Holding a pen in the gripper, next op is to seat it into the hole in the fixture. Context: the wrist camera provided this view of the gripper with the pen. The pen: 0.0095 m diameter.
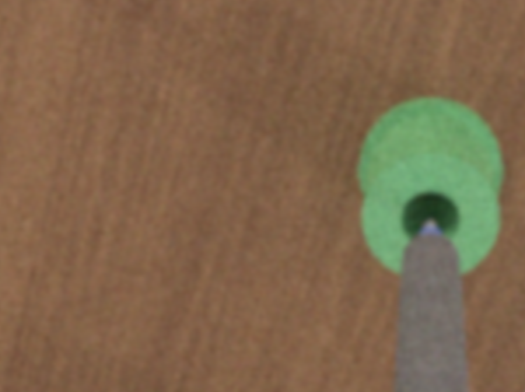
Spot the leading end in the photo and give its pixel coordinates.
(430, 224)

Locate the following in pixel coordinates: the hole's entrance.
(430, 219)

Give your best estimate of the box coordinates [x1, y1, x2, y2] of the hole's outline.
[400, 191, 460, 246]

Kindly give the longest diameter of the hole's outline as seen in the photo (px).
60 px

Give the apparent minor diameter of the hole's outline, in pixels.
55 px

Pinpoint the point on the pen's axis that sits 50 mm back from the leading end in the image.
(430, 367)

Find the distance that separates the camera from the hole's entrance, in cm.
18.5 cm

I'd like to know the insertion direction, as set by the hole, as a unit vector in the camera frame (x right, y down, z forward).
[0.08, -0.41, 0.91]

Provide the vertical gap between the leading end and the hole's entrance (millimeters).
1.2 mm

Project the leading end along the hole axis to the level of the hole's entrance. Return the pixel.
(430, 222)

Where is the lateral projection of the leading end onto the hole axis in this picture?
(430, 221)
